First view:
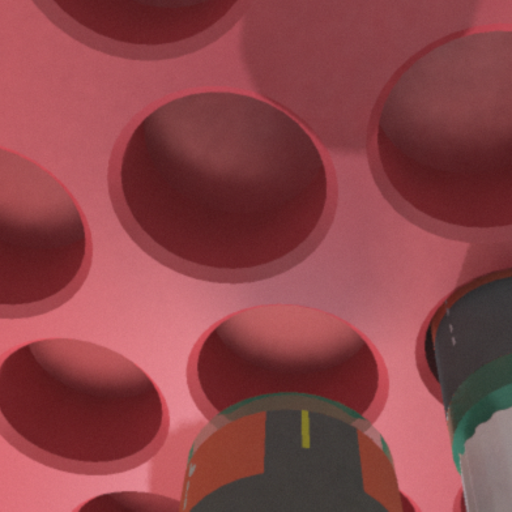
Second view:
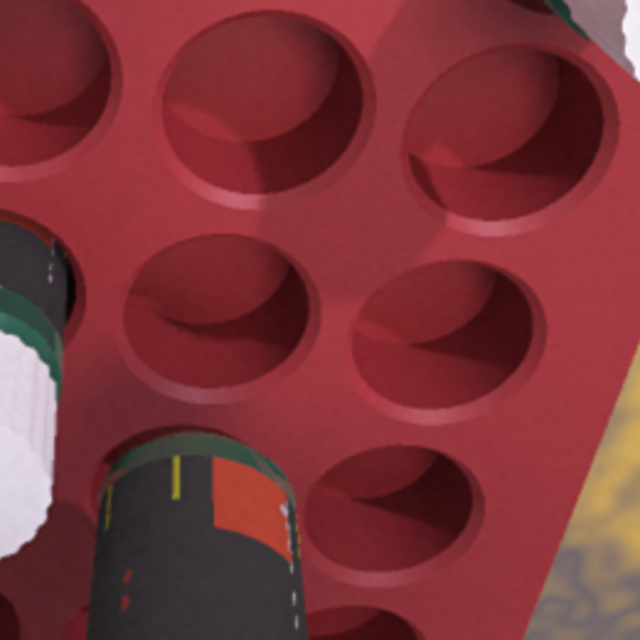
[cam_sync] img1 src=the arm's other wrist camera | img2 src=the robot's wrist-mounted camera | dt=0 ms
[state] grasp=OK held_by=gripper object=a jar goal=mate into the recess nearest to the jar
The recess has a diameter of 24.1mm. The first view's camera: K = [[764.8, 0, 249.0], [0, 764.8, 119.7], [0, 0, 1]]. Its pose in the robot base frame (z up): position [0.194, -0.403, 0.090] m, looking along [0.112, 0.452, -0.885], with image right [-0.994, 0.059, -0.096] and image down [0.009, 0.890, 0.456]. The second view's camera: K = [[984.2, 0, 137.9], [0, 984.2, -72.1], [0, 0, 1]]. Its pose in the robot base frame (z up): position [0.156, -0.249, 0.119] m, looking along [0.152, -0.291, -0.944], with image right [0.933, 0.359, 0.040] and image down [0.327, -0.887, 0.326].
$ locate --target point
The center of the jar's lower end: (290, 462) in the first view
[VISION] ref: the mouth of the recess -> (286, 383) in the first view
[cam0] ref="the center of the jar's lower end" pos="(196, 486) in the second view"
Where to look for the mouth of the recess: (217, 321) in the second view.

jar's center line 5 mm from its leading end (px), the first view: (290, 500)
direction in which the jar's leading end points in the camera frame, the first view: [0.05, -0.35, 0.94]
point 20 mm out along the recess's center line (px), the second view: (239, 451)
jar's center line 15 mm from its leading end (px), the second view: (196, 628)
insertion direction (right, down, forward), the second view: [-0.04, -0.33, 0.94]
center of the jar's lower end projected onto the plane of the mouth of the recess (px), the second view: (183, 364)
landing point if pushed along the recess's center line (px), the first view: (297, 338)
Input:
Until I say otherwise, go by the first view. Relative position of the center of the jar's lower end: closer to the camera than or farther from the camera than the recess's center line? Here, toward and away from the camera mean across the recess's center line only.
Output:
closer
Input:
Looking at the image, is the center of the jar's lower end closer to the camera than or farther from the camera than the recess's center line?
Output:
closer
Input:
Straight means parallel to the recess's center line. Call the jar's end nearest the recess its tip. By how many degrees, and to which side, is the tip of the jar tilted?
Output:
2.7° to the left
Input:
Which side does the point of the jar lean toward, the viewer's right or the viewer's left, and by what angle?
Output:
The viewer's left, 2.7°
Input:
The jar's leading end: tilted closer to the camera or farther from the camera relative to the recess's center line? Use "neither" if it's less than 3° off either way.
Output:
farther
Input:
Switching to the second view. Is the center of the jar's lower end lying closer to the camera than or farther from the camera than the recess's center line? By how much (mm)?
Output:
farther, 6.0 mm
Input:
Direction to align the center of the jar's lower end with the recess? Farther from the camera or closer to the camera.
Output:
closer
